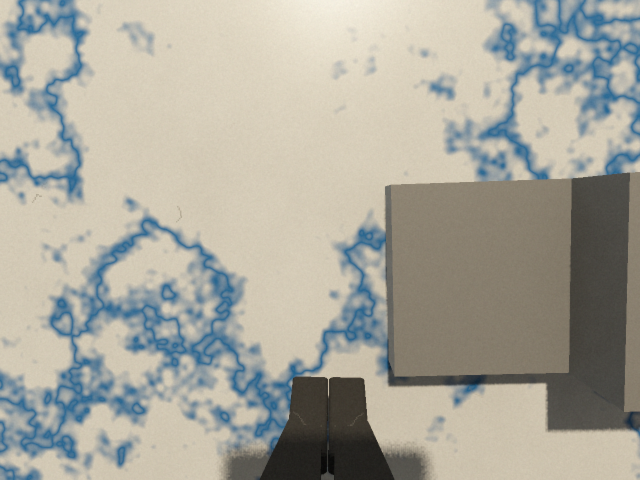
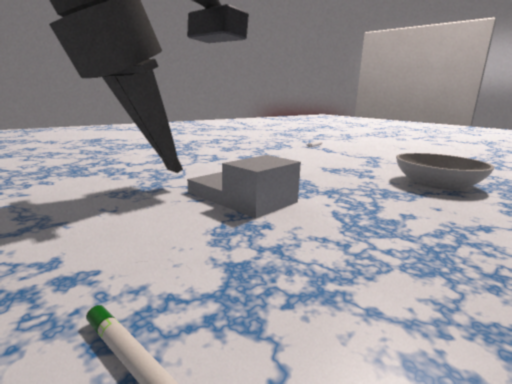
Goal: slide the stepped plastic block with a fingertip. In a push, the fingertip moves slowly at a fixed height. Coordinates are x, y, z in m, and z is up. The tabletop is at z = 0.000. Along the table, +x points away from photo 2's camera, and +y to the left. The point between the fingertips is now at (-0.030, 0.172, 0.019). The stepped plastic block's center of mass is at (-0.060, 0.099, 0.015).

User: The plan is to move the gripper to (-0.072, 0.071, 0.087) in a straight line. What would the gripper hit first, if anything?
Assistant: Nothing
